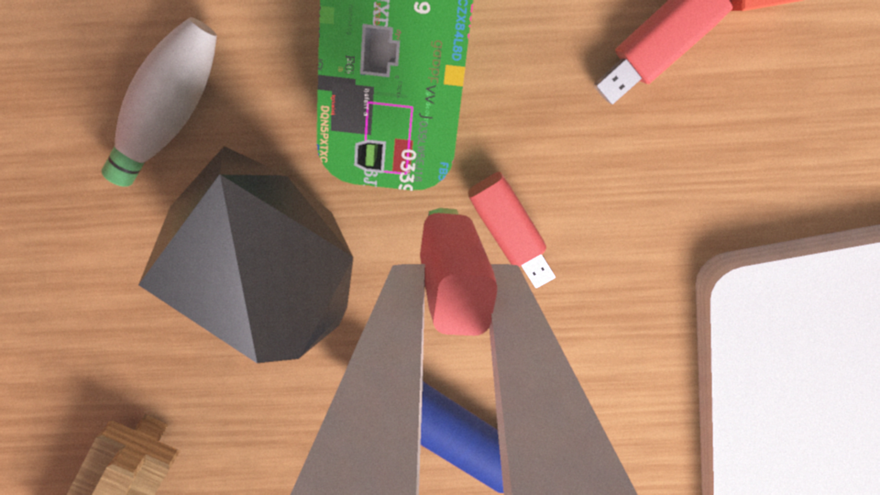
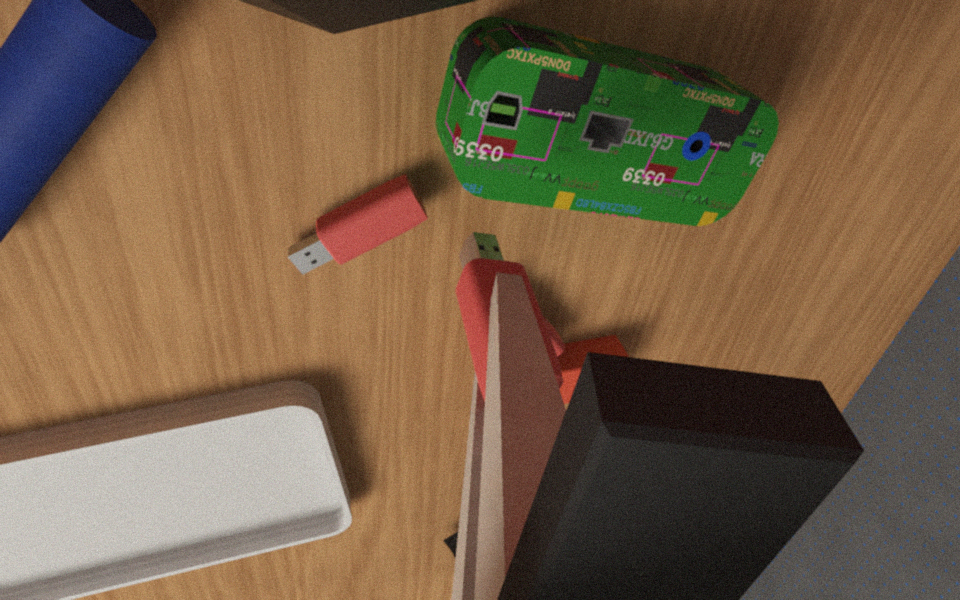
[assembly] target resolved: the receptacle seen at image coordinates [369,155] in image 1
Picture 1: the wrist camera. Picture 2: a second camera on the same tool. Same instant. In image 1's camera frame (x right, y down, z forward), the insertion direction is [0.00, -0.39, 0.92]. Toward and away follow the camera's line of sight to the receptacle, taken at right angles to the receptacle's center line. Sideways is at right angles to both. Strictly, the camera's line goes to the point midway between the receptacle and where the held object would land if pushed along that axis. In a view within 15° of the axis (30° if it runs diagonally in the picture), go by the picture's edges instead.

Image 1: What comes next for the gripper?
Tilt the held USB-B connector's rear end 6° left, pivoting on its tip. Shift the held USB-B connector 23.3 mm left and 5.4 mm to the near side. Then push it straight in.
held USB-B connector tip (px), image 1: (441, 221)
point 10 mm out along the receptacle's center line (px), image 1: (365, 164)
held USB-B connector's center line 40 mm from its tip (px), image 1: (462, 297)
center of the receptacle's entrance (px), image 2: (504, 110)
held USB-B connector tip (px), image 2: (479, 244)
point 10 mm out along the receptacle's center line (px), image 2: (515, 126)
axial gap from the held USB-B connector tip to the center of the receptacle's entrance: 29.0 mm
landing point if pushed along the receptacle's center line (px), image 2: (453, 185)
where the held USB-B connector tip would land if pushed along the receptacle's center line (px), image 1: (440, 188)
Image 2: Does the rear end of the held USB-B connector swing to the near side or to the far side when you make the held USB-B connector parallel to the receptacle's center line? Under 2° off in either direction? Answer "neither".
near side
